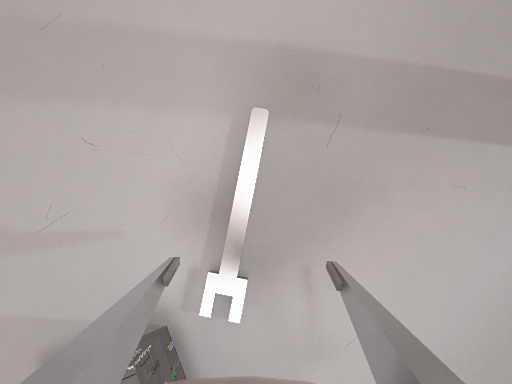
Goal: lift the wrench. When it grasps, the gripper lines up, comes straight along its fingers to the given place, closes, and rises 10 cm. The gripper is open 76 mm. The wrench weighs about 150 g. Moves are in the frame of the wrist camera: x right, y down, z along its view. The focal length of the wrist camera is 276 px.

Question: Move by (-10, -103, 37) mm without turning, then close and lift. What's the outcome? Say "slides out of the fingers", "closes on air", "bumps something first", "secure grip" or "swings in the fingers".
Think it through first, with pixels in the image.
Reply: Open fingertips: (181, 89) and (297, 92)
Their height above the table: 42 mm
Way in: clear.
Between the pads: nothing. They close 97 mm to the side of it.
Answer: closes on air

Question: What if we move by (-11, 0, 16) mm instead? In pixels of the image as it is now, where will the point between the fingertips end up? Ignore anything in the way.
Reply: (234, 255)

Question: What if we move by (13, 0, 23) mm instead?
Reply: (274, 252)

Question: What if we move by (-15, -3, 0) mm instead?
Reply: (224, 257)
